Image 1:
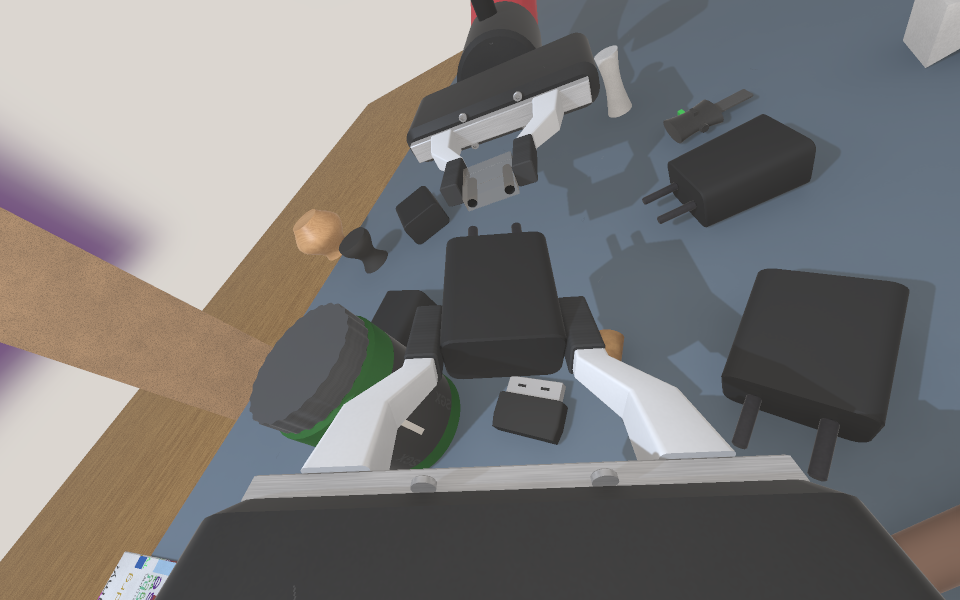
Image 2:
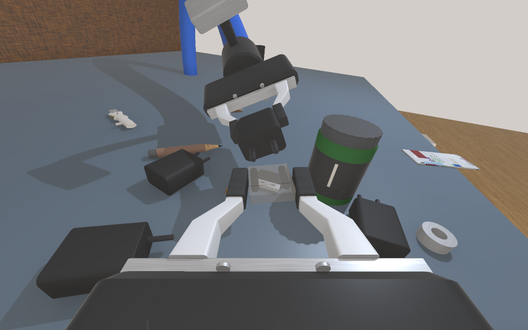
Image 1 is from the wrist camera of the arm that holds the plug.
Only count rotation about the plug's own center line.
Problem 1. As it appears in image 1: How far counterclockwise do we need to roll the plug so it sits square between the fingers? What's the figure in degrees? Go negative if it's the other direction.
0
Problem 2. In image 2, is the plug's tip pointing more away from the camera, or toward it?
toward
